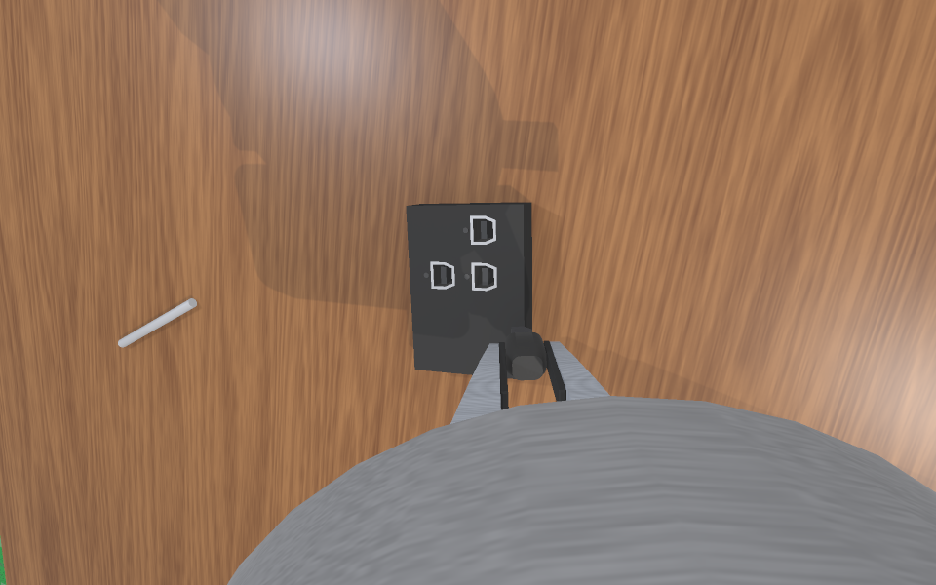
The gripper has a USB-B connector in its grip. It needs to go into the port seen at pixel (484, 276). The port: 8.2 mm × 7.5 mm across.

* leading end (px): (521, 336)
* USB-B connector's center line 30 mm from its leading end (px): (526, 365)
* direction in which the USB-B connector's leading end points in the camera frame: [0.05, -0.21, 0.98]
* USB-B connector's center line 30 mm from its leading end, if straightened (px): (499, 364)
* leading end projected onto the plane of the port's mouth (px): (523, 334)
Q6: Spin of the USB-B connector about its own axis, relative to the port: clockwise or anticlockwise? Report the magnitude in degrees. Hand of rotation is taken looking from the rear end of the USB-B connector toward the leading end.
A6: anticlockwise, 1 degree
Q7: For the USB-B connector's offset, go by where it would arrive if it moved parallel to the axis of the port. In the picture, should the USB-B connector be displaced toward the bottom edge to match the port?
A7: No
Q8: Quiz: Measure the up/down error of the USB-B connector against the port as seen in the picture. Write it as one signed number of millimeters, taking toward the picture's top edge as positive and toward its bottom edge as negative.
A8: -20.4 mm
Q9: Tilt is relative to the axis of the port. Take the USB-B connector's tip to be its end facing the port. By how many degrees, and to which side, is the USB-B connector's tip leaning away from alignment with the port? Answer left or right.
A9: 16 degrees, left
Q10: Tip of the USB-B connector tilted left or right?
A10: Left
